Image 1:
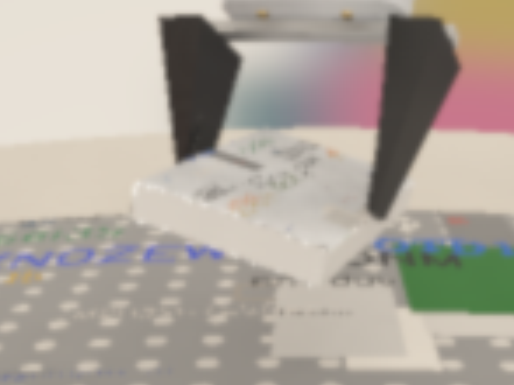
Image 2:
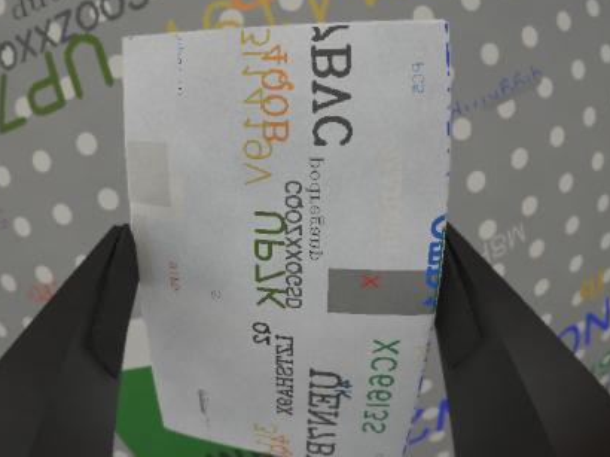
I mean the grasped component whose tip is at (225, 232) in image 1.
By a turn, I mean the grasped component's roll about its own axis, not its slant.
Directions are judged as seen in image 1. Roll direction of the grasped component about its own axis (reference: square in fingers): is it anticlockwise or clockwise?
Clockwise
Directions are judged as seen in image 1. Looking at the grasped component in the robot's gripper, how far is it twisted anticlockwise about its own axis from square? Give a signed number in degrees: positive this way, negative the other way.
-16
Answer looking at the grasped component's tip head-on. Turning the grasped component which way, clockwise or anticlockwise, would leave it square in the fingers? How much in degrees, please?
Anticlockwise, 16°
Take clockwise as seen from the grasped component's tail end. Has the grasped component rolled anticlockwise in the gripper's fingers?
Yes
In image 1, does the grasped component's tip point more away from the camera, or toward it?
Toward
